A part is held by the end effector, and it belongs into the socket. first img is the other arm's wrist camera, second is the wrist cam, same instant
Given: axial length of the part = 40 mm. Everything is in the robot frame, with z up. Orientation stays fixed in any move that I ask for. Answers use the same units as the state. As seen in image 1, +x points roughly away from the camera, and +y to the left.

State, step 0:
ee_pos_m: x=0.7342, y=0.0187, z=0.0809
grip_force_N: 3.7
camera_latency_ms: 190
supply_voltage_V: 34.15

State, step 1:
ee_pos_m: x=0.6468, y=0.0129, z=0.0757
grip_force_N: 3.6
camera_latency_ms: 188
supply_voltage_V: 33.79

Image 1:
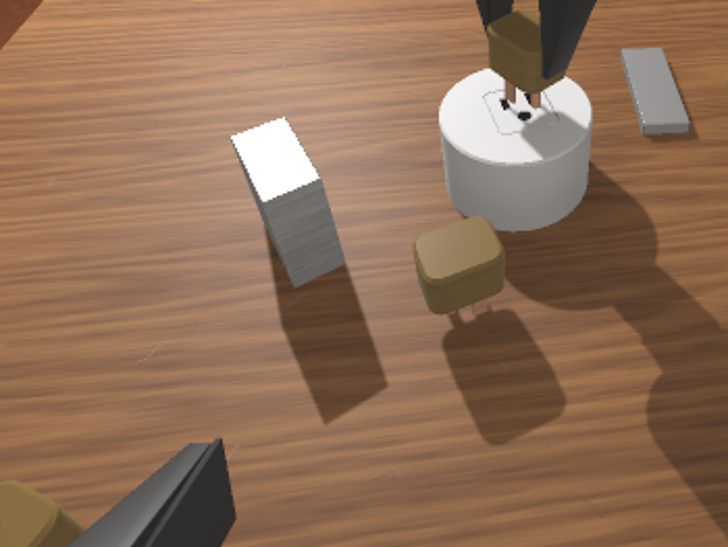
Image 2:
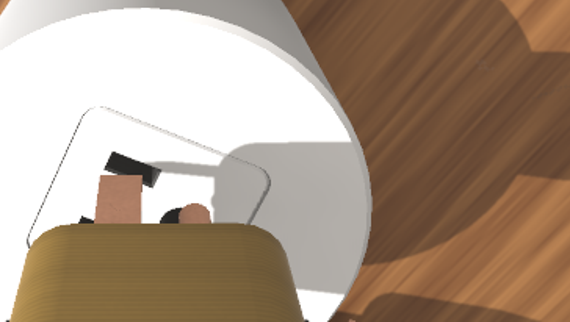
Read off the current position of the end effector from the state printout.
x=0.6468, y=0.0129, z=0.0757

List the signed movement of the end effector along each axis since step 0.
x=-0.0874, y=-0.0058, z=-0.0052
